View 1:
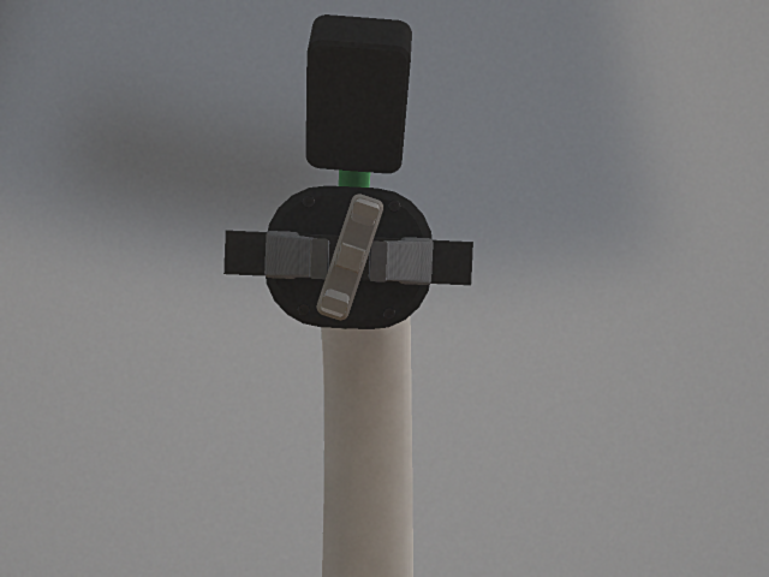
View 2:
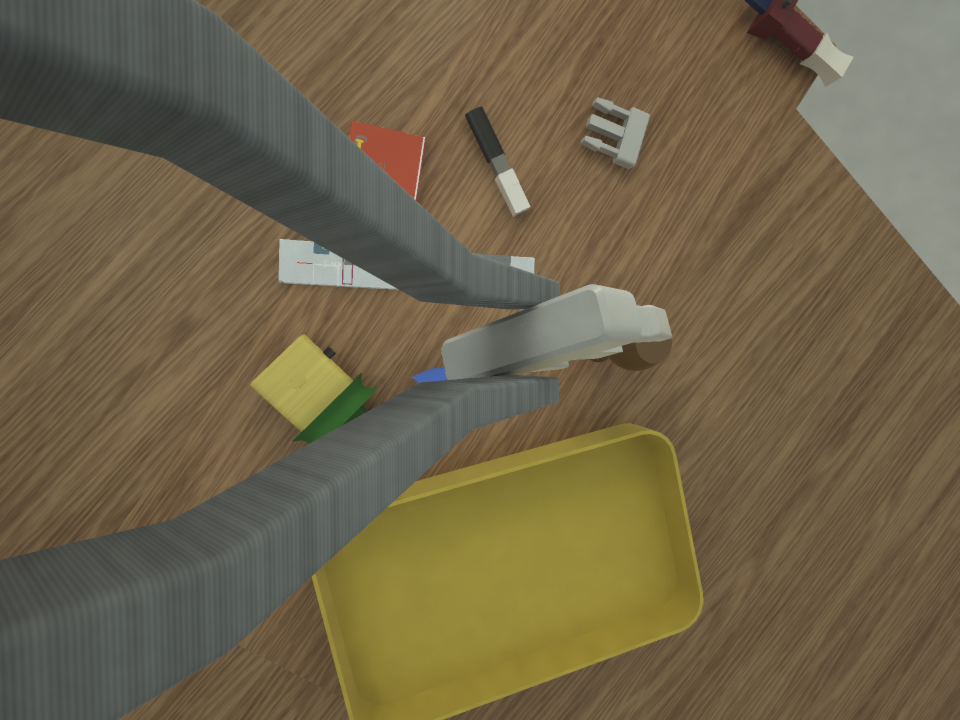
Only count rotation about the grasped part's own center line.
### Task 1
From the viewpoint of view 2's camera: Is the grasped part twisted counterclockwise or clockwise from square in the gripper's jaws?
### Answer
counterclockwise
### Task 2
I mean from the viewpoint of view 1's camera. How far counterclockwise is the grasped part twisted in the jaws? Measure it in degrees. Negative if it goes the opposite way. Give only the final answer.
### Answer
-15.7
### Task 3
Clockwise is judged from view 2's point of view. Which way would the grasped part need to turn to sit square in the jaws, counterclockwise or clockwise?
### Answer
clockwise
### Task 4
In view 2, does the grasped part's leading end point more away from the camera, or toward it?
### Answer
away
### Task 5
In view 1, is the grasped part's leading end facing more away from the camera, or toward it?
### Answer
toward
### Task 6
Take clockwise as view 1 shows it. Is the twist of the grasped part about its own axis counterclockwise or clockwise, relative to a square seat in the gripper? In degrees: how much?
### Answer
clockwise, 15.7°
